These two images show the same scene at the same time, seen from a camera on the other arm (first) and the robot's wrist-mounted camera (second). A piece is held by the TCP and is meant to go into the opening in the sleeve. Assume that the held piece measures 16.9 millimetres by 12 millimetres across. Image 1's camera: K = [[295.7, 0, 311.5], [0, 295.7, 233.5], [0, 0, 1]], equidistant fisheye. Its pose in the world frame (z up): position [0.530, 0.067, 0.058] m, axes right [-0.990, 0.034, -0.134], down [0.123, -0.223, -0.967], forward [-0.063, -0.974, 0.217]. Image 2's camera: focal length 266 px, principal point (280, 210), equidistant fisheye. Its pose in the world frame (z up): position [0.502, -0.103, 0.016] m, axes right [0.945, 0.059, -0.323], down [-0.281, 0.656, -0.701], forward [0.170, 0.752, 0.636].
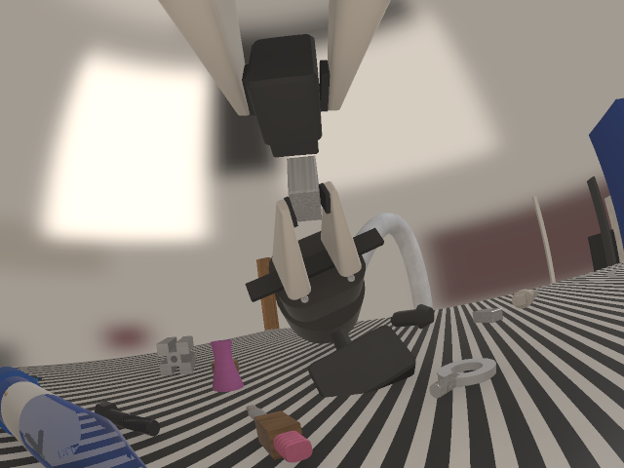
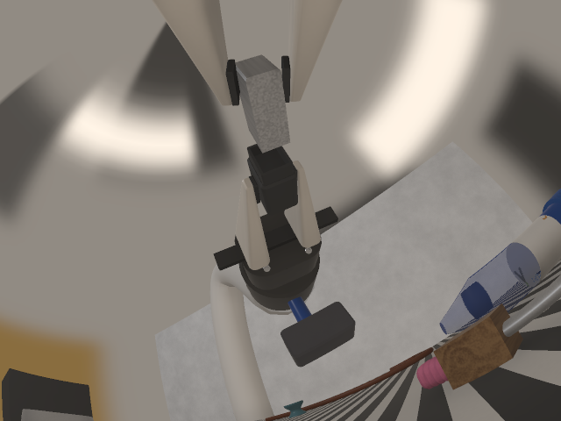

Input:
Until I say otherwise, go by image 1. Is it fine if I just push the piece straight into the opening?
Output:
Not yet. Tilt the piece's rear end 3° nearer to the camera, pivoting on its tip. Shift the piece 6.6 mm further from the camera. Then slide it straight in.

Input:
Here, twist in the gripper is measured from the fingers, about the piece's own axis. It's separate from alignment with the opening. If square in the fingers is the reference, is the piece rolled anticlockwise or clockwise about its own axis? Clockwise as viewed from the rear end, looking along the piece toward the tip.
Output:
anticlockwise
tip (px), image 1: (301, 173)
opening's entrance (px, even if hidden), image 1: (295, 133)
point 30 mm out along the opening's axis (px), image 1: (302, 176)
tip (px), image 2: (269, 137)
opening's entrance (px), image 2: (269, 155)
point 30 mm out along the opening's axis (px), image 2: (260, 105)
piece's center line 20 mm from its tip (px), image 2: (260, 97)
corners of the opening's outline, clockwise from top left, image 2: (249, 148), (274, 138), (289, 162), (263, 173)
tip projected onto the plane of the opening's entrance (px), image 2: (273, 164)
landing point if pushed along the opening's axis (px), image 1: (297, 146)

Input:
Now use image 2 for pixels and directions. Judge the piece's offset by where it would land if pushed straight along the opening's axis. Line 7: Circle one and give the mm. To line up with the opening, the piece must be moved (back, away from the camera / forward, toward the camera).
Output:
Back, away from the camera, 6.5 mm

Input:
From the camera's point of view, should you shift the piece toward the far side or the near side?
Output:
The far side
